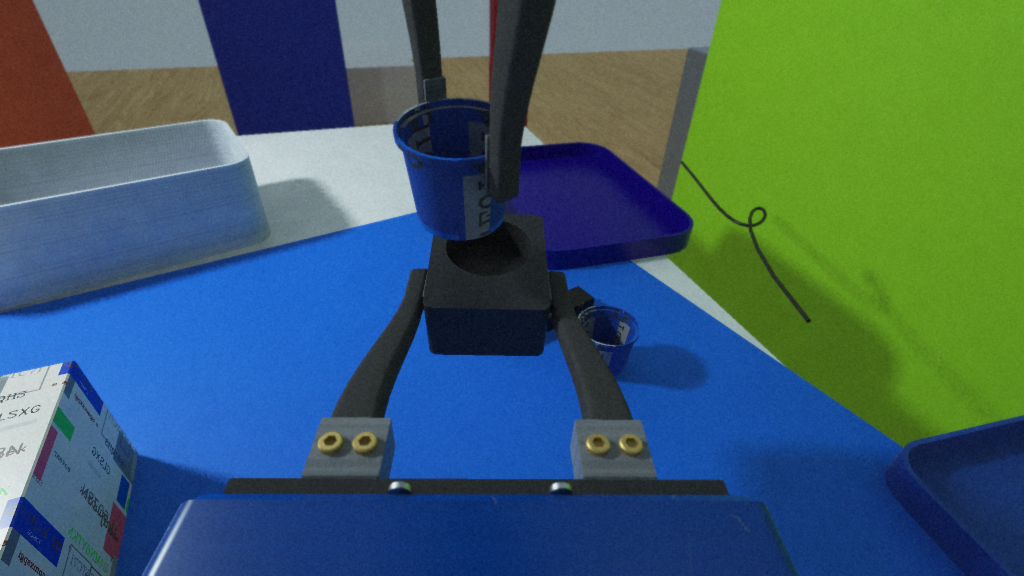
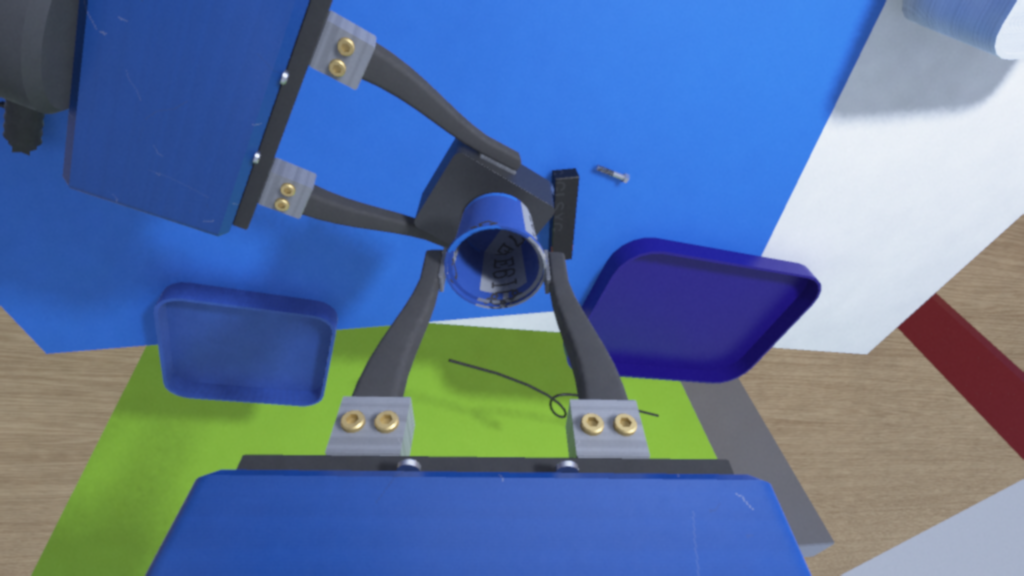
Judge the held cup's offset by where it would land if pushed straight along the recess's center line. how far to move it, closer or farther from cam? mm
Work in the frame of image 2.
farther, 10.1 mm
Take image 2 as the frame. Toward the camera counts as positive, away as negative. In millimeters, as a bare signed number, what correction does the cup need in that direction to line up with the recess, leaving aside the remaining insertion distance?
-10.1
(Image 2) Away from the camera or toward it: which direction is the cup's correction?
Away from the camera.
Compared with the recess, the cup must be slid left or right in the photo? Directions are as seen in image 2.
Left
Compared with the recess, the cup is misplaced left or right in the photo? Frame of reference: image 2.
Right
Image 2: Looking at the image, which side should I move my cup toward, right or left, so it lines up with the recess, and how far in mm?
Left, 0.8 mm
